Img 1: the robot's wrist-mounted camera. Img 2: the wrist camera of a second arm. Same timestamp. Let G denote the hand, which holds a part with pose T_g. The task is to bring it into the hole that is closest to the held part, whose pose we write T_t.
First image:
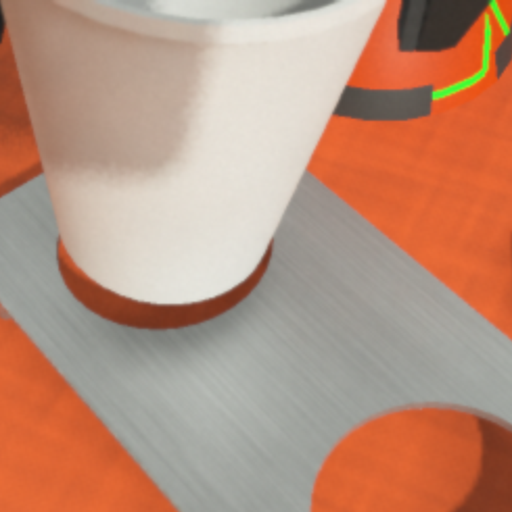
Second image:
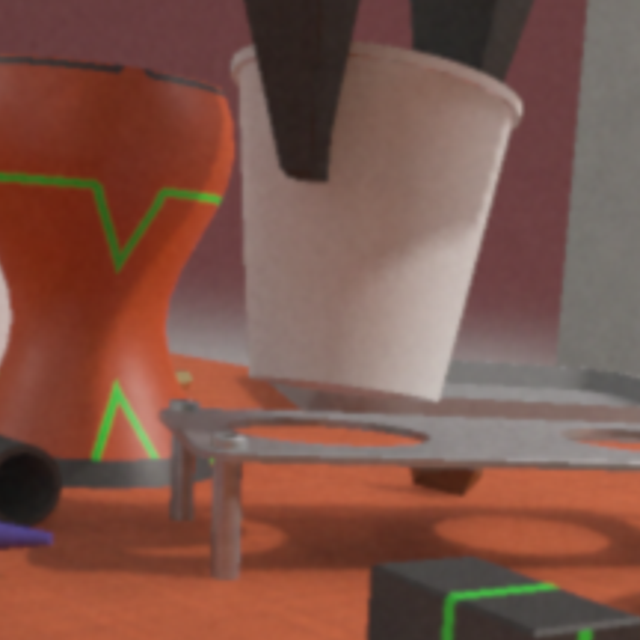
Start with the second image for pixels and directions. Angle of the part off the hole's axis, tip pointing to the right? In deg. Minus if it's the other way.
-4
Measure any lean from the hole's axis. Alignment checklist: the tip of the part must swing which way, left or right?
right
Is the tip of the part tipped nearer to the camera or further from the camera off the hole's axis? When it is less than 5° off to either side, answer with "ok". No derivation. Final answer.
nearer
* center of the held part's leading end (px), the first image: [164, 219]
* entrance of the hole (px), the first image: [164, 241]
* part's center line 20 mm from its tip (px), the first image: [173, 126]
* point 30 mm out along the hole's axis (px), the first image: [148, 105]
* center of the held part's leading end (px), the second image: [344, 389]
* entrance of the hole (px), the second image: [329, 430]
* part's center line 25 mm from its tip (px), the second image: [359, 259]
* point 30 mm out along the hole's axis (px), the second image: [337, 273]
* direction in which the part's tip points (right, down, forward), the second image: [-0.12, 0.99, 0.08]
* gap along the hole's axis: 8 mm
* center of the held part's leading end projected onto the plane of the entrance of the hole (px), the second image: [342, 431]
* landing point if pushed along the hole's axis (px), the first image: [167, 251]
